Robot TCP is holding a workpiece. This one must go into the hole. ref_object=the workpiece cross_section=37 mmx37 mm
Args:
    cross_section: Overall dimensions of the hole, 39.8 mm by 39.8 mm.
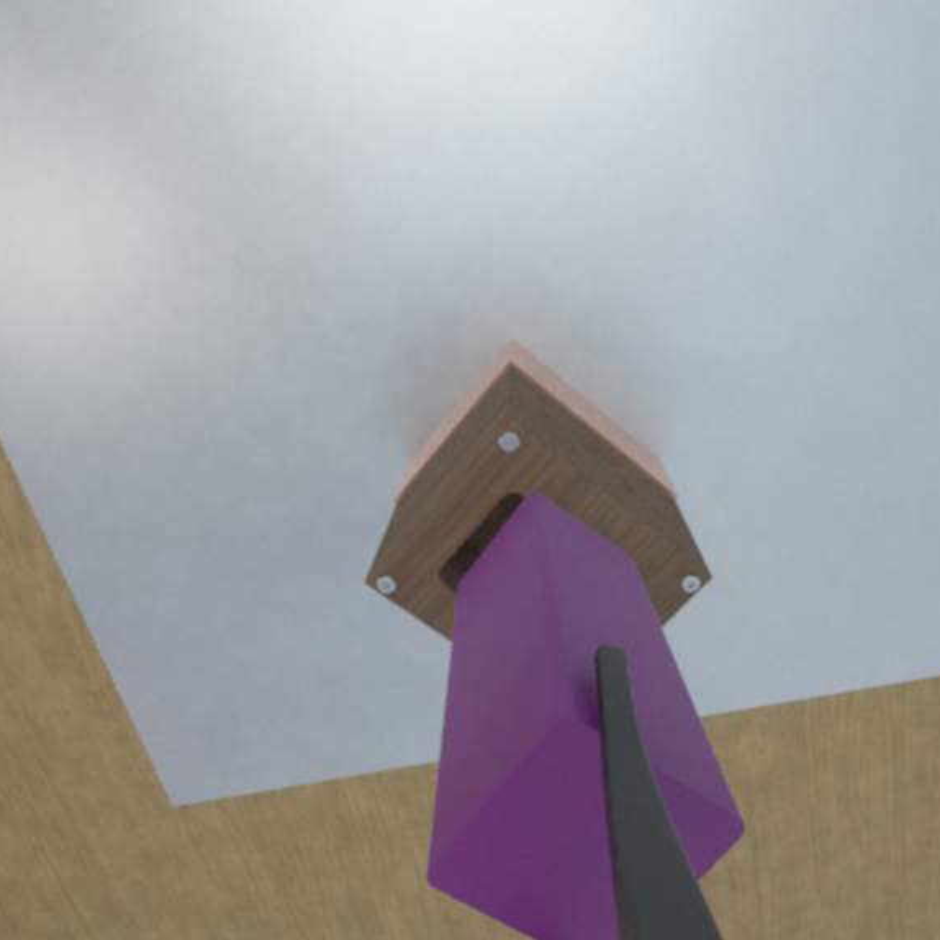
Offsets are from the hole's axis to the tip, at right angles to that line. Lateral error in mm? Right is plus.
8 mm
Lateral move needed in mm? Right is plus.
-8 mm
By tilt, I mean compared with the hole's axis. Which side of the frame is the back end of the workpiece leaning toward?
Right
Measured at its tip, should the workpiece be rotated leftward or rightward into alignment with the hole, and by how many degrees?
Rightward, 2°
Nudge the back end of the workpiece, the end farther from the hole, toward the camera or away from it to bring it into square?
Away from it
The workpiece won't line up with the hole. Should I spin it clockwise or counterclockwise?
Spin it 3° clockwise.
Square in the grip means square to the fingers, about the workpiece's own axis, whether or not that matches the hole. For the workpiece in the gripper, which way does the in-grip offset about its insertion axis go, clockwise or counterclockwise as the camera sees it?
clockwise
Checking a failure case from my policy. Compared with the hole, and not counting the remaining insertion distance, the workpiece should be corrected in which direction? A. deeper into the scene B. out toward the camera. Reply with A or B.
A
